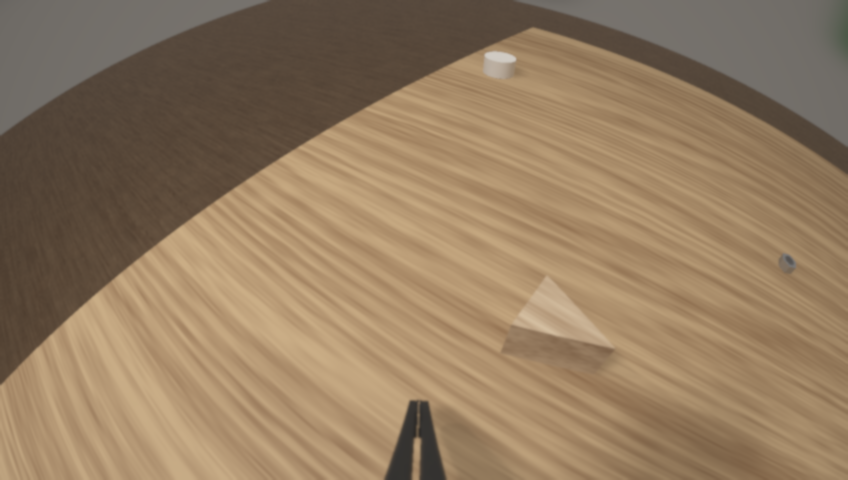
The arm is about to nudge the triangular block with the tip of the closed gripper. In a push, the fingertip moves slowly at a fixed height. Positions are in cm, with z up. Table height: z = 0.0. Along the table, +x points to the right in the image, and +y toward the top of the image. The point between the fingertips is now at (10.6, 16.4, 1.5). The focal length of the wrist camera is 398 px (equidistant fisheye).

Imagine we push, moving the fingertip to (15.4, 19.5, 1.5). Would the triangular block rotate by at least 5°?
Yes.

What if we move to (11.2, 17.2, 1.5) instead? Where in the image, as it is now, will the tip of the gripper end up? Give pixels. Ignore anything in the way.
(436, 385)

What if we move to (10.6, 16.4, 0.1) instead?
(418, 417)

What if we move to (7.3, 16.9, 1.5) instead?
(329, 389)
